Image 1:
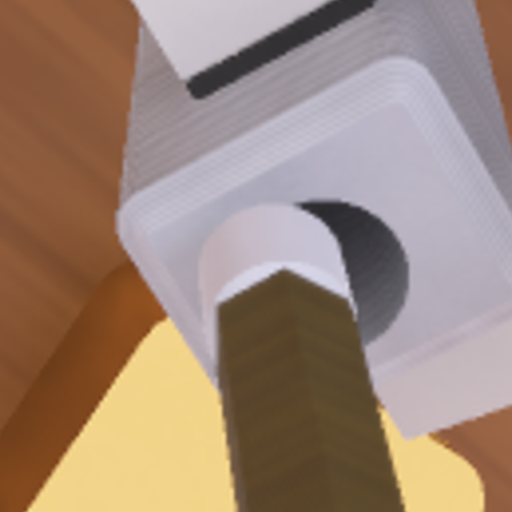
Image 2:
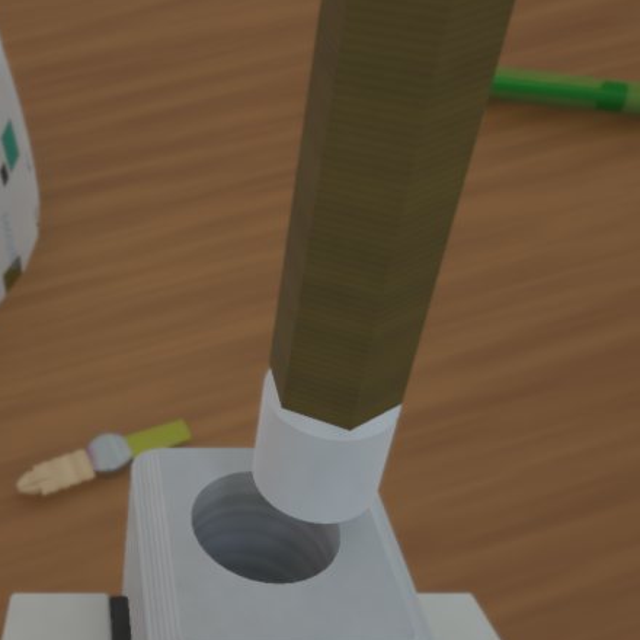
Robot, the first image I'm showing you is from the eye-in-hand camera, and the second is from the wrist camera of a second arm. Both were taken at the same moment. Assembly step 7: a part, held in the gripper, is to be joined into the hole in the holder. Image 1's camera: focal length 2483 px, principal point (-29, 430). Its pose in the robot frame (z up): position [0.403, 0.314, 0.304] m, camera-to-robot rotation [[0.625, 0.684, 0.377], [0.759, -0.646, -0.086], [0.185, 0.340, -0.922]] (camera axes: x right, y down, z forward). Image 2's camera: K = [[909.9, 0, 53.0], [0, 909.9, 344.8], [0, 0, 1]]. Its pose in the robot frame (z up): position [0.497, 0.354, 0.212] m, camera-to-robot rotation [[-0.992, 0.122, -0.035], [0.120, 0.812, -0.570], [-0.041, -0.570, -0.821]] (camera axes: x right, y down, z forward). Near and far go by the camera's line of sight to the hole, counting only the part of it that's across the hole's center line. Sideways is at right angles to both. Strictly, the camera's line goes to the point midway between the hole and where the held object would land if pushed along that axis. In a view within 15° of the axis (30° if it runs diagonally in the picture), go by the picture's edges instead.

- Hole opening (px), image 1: (322, 279)
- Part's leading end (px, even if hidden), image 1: (268, 264)
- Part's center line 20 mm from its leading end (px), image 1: (294, 395)
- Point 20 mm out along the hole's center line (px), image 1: (330, 406)
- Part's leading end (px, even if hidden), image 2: (312, 482)
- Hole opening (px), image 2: (264, 524)
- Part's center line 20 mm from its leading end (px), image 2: (351, 294)
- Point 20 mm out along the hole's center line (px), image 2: (304, 333)
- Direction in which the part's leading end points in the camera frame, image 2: [0.05, 0.76, 0.65]
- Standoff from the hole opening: 3 mm
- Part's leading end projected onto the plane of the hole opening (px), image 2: (307, 505)
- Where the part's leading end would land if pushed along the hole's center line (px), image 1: (268, 249)
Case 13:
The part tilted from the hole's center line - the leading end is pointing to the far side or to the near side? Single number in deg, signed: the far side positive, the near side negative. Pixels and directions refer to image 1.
-1
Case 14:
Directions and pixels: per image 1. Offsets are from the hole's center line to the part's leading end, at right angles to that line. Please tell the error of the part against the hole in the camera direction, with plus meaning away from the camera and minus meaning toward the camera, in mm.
-3 mm
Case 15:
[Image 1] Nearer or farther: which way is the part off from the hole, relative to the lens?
Nearer
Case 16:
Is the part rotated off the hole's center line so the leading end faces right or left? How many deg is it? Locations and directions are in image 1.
4° left
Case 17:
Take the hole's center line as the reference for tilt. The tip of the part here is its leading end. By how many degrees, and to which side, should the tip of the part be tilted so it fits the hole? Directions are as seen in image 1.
4° to the right
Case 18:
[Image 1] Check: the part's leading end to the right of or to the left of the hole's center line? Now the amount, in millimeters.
4 mm left
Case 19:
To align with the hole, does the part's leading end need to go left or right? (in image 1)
Right
